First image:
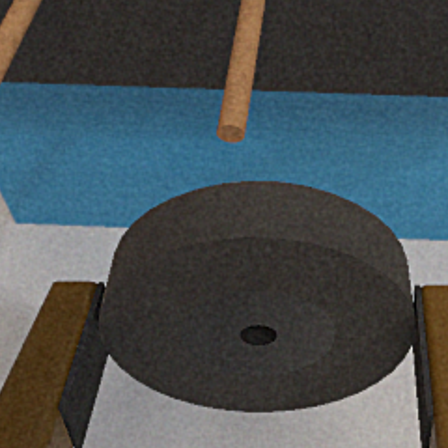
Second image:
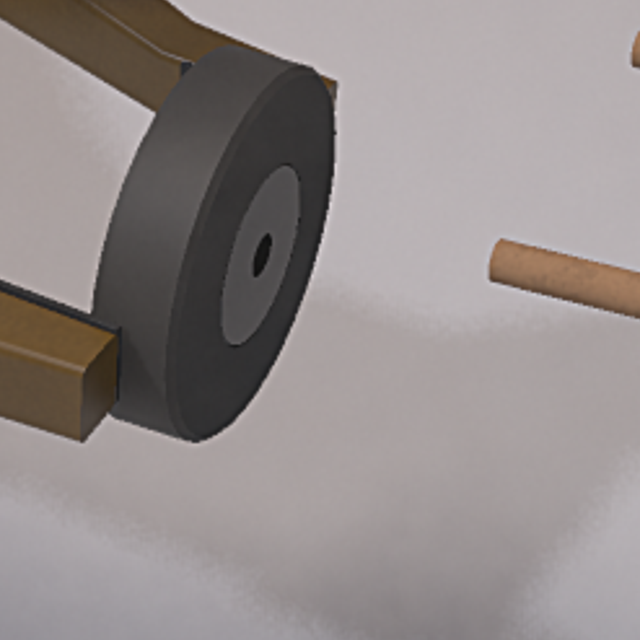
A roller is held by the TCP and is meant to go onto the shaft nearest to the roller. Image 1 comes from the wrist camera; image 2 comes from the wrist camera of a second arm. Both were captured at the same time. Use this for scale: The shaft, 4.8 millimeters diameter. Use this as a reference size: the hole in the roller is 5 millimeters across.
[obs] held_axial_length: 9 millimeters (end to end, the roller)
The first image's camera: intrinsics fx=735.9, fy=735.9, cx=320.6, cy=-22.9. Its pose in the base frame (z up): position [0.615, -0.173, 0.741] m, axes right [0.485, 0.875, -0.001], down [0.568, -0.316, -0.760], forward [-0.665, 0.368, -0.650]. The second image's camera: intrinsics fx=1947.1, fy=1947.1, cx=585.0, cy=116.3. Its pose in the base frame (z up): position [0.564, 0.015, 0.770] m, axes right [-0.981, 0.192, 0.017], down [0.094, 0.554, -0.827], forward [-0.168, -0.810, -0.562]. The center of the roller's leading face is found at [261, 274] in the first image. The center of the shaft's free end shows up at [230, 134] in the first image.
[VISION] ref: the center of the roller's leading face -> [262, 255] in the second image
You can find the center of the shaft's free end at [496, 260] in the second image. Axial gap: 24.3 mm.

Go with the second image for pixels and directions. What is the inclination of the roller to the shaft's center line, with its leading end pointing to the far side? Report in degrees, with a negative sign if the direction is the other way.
7
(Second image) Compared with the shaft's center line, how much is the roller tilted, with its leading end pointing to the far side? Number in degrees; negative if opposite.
7
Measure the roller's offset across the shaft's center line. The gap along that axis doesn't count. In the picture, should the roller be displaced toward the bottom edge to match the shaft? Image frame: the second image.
No
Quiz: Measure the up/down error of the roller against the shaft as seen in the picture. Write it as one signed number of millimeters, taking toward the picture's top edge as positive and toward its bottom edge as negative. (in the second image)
-5.7 mm
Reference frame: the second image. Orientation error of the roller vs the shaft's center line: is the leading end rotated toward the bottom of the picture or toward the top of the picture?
down
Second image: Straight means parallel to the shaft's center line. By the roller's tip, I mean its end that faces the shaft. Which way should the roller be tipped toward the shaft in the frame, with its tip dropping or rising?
rising
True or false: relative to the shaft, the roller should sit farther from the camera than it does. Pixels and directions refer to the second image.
True
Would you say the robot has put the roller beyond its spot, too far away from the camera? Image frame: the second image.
No
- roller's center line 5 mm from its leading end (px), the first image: [260, 306]
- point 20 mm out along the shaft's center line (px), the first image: [212, 242]
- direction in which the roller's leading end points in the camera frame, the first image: [-0.02, -0.57, 0.82]
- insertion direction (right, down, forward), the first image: [0.04, -0.65, 0.76]
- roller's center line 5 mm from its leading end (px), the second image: [219, 242]
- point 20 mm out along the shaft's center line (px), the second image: [330, 218]
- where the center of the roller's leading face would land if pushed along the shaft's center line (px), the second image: [467, 308]
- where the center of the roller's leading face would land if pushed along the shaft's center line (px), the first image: [276, 138]
